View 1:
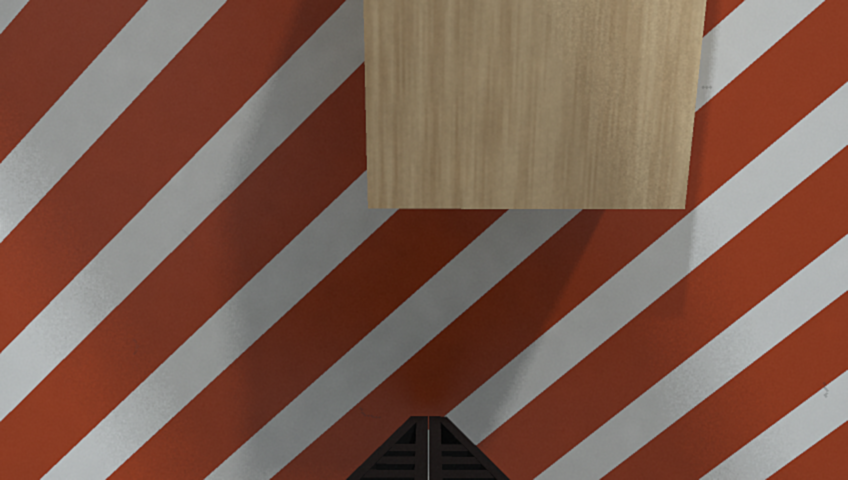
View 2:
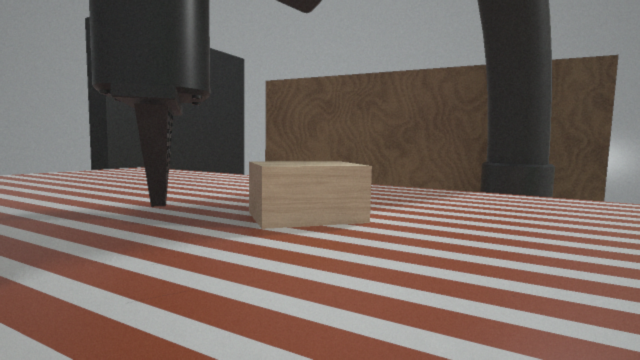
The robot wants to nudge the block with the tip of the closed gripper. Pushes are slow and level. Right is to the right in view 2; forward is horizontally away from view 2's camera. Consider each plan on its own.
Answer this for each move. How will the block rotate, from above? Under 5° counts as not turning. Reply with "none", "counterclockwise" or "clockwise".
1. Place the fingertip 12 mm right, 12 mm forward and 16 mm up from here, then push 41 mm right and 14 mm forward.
clockwise
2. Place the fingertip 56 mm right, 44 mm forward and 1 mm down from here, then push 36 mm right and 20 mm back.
clockwise
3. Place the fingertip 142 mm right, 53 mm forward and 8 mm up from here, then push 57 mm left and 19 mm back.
counterclockwise
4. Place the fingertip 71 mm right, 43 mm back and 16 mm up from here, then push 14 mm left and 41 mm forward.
clockwise
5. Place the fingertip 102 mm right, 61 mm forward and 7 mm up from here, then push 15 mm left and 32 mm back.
clockwise
